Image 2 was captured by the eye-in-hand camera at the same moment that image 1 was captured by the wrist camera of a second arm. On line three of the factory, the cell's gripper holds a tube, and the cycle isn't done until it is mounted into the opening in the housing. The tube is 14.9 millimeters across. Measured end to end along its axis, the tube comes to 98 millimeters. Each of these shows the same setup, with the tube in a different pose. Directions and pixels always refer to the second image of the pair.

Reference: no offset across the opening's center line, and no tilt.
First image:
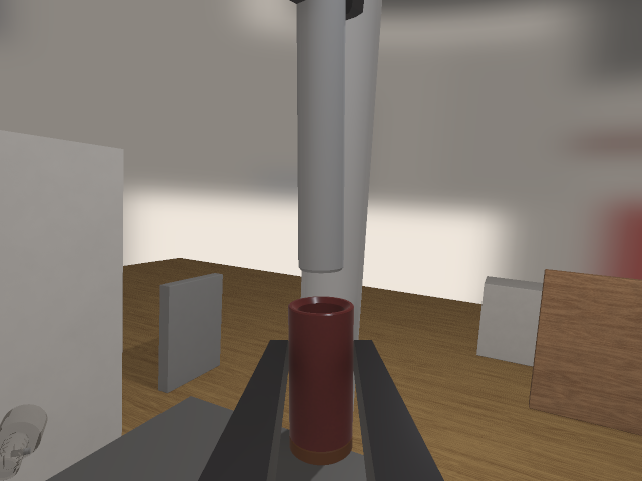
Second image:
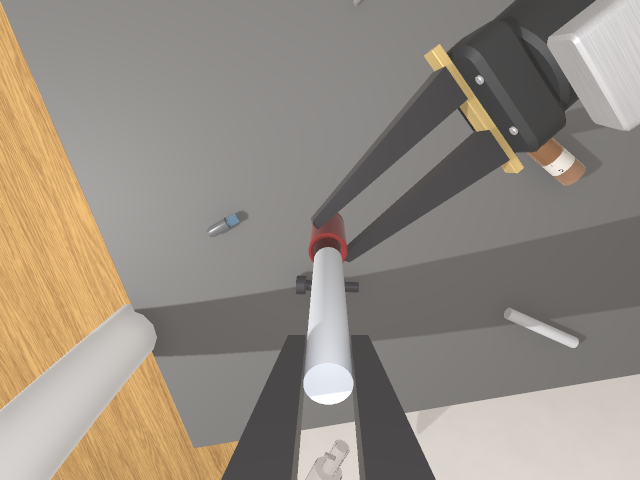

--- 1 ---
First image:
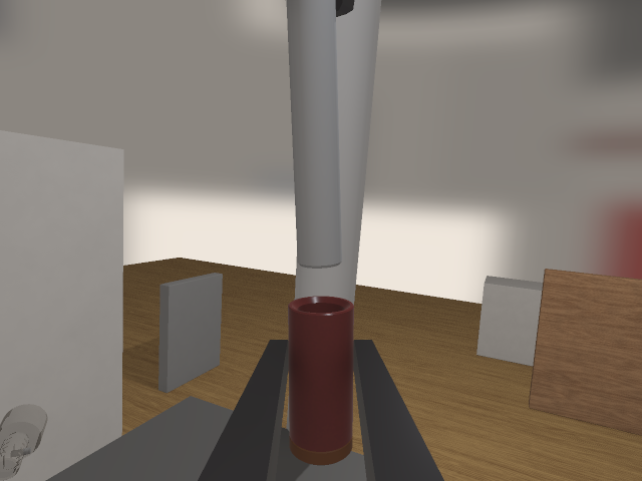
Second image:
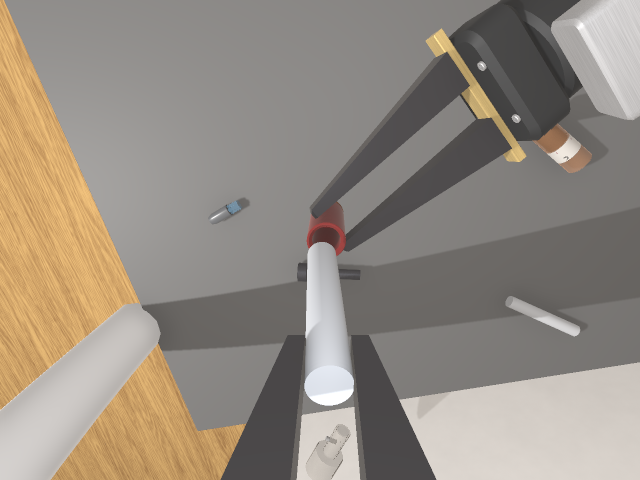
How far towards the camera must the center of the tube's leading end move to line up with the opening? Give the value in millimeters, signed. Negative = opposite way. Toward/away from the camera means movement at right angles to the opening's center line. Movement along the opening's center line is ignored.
2
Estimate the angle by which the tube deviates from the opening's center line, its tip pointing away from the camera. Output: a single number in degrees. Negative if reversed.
0
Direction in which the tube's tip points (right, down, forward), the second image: [-0.02, -0.36, 0.93]
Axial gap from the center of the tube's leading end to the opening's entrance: 13 mm

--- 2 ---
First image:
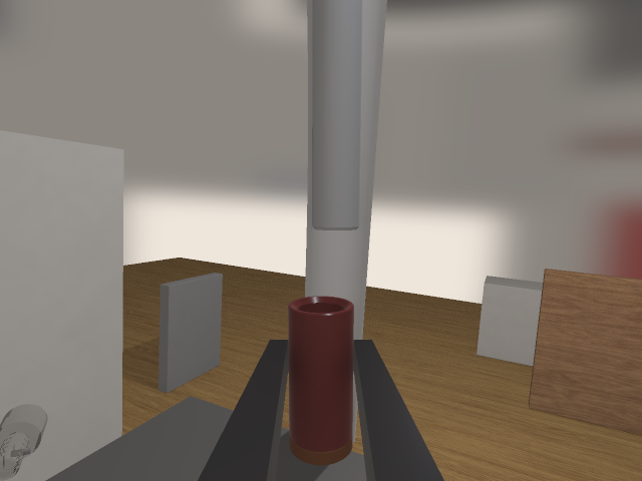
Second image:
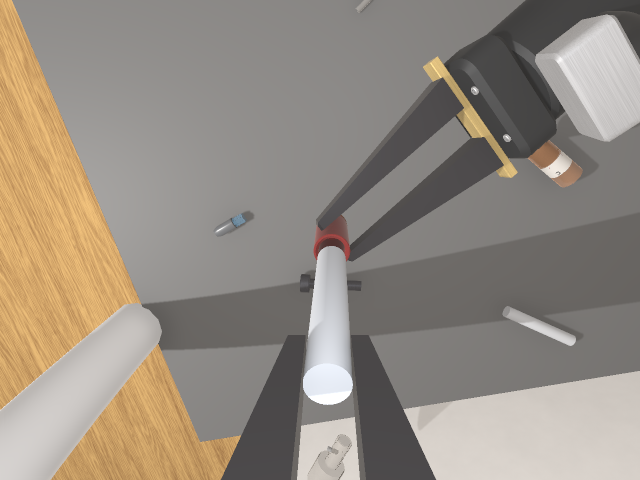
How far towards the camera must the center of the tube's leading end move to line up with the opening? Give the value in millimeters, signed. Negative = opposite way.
-6
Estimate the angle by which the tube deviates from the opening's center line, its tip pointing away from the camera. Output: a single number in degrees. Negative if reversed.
0
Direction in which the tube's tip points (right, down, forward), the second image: [0.04, -0.34, 0.94]
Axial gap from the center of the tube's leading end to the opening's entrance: 25 mm

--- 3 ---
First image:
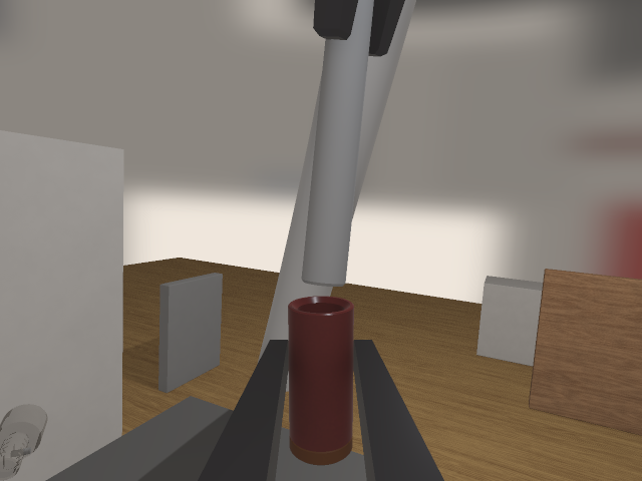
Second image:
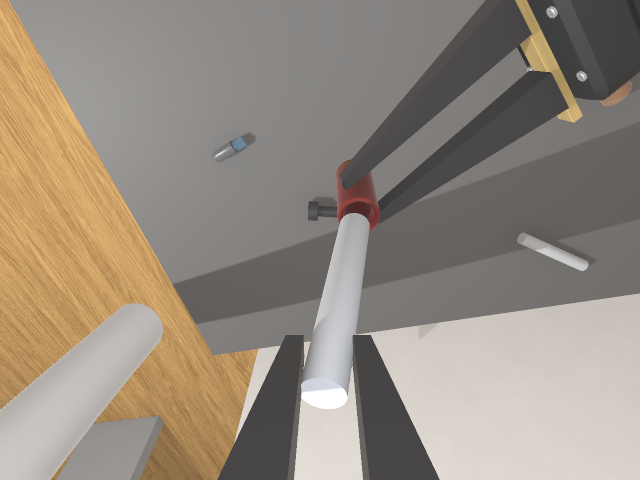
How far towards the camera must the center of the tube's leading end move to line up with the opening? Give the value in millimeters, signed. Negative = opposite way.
1
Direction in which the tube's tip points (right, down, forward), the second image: [0.17, -0.55, 0.82]
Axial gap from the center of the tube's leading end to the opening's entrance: 6 mm
